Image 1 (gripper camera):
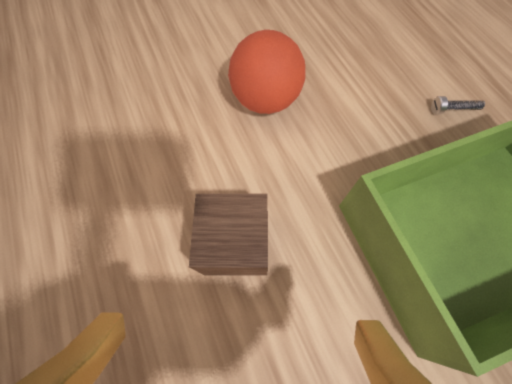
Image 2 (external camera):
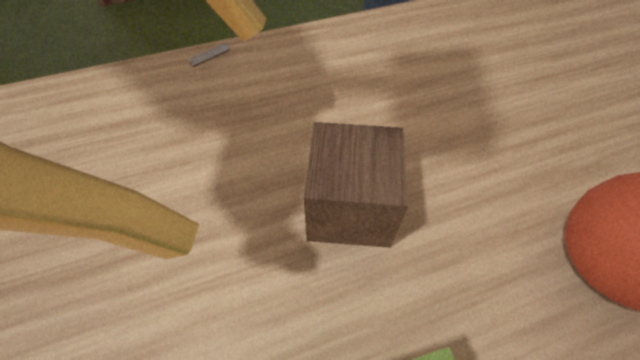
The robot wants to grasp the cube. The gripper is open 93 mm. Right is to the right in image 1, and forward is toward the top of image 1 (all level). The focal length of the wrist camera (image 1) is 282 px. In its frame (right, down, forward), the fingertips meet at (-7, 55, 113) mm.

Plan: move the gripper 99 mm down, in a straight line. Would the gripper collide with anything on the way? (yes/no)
yes

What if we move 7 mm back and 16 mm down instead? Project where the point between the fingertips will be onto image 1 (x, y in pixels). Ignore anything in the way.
(240, 343)

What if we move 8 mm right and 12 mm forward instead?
(258, 298)

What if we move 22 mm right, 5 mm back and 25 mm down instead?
(289, 338)

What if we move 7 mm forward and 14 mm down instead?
(240, 311)

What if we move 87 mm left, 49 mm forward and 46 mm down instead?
(107, 236)

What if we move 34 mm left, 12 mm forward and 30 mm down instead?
(177, 300)

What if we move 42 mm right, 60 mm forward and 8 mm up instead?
(331, 185)
